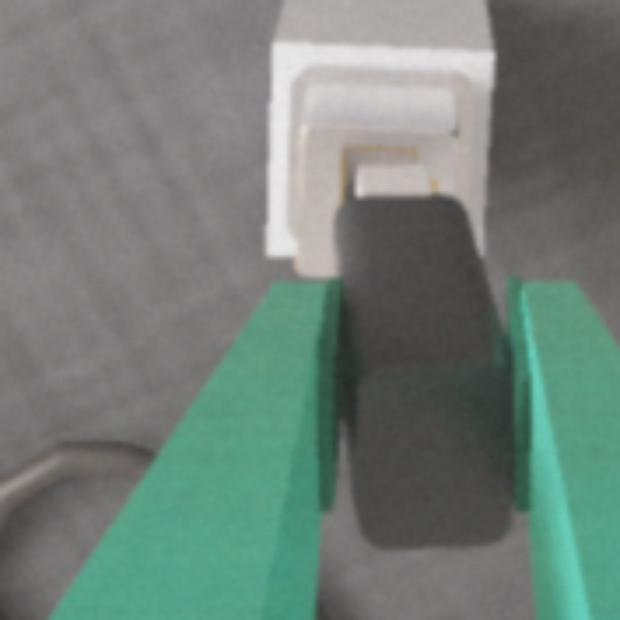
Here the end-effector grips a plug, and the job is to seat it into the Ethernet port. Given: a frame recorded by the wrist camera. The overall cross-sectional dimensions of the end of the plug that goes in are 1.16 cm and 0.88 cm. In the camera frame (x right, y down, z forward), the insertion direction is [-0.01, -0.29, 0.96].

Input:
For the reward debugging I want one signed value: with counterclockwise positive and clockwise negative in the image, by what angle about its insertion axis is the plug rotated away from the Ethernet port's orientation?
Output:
3°
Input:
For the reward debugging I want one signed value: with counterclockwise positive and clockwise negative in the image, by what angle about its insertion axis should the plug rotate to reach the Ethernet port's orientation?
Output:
-3°
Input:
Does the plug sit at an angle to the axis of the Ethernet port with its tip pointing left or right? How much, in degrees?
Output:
left, 4°
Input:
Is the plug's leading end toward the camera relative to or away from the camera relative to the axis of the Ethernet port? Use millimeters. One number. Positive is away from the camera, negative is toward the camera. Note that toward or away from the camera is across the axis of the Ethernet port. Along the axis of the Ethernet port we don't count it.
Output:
-2.9
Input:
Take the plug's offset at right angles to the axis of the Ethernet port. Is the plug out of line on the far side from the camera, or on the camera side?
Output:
On the camera side, 2.9 mm.
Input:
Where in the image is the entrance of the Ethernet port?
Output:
[377, 205]
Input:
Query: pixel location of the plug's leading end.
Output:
[390, 221]
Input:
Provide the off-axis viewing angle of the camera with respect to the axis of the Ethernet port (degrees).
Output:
18°
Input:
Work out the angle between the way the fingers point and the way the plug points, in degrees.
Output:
4°
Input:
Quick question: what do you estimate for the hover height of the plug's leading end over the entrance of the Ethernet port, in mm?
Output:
13.5 mm
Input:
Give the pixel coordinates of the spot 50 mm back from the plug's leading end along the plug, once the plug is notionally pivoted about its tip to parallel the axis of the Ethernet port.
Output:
[386, 433]
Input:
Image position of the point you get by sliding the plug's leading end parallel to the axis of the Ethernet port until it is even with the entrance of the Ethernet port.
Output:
[391, 179]
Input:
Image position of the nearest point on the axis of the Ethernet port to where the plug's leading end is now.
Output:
[375, 248]
